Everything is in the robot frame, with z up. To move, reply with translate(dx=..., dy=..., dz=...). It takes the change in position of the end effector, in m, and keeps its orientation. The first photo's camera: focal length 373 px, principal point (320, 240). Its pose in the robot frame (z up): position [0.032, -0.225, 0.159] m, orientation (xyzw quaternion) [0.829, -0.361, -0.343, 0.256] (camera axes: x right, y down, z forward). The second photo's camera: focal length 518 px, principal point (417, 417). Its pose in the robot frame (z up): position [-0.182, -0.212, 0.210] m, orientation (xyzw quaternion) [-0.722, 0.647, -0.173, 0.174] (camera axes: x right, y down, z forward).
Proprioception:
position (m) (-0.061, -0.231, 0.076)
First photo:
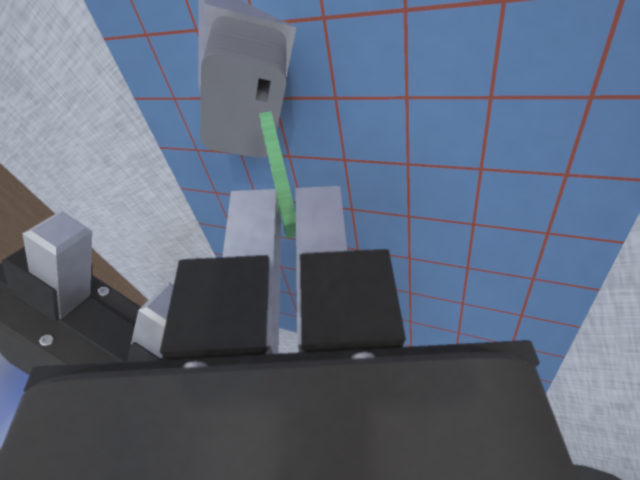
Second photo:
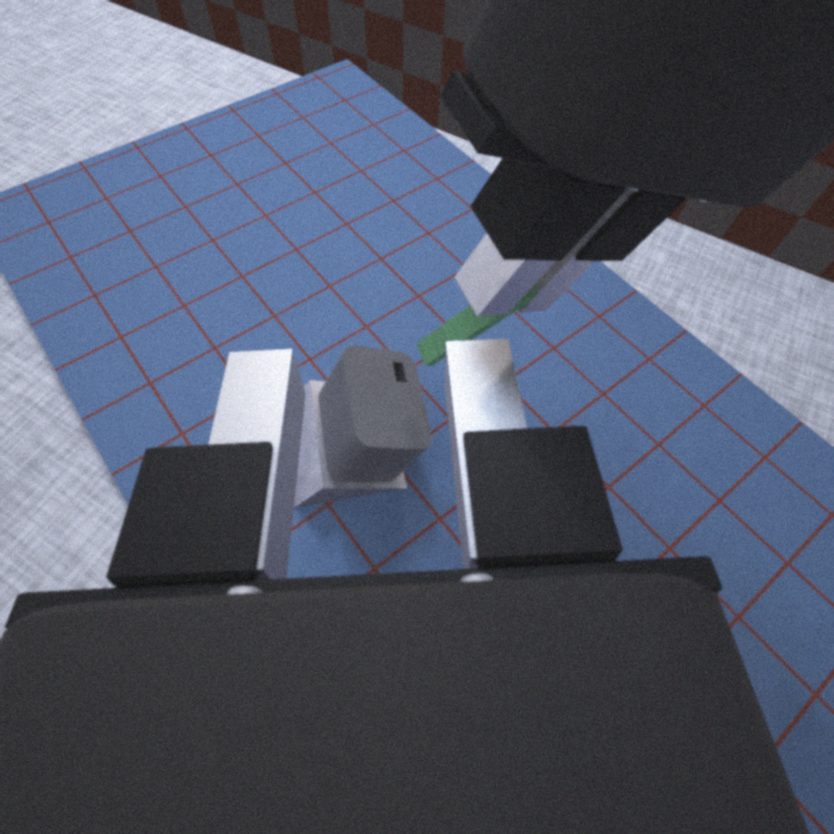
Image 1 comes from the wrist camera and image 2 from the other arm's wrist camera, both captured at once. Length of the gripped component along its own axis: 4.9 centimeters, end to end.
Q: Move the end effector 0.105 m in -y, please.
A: translate(dx=0.000, dy=-0.105, dz=0.000)
